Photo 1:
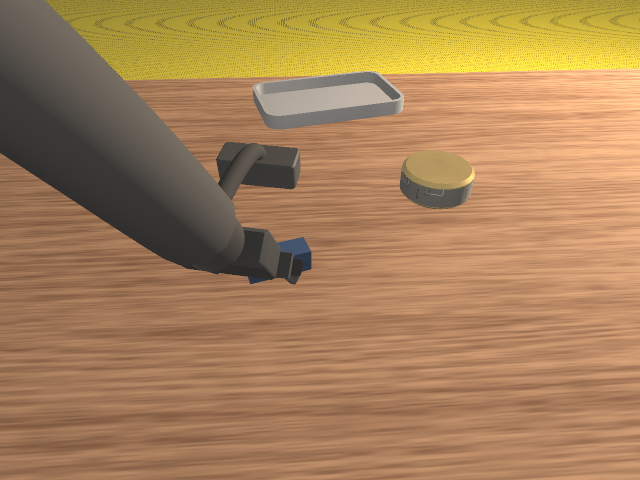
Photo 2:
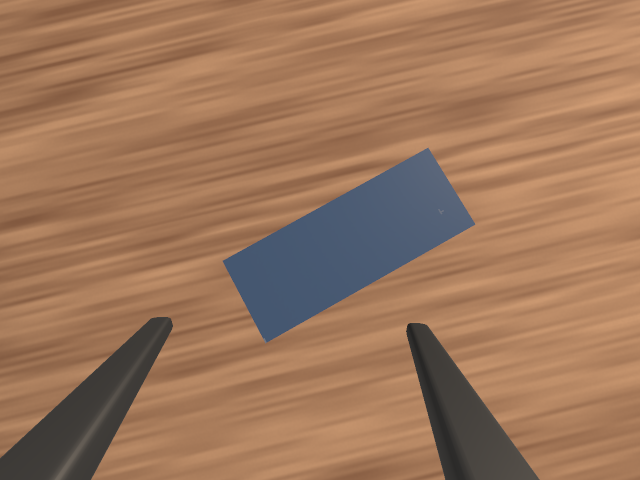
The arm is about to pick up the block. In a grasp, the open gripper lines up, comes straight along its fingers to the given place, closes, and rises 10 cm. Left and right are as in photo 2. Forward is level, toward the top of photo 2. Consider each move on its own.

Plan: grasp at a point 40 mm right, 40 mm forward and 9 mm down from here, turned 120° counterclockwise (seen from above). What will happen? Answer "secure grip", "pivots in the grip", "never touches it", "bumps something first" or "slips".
bumps something first

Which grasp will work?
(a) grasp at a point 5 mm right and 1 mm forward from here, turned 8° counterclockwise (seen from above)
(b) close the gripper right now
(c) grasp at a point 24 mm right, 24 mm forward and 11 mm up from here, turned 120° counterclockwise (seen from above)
(c)

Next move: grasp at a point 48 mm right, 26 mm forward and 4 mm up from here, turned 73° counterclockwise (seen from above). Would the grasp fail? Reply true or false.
true

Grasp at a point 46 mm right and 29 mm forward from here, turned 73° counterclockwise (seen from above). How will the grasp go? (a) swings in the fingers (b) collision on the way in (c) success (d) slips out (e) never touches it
d

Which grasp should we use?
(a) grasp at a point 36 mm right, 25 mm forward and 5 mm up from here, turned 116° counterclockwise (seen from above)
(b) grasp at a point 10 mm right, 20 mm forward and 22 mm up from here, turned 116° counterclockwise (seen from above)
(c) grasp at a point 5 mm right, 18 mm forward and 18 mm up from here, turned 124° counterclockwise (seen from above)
(a)

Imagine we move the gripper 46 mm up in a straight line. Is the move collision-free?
Yes.
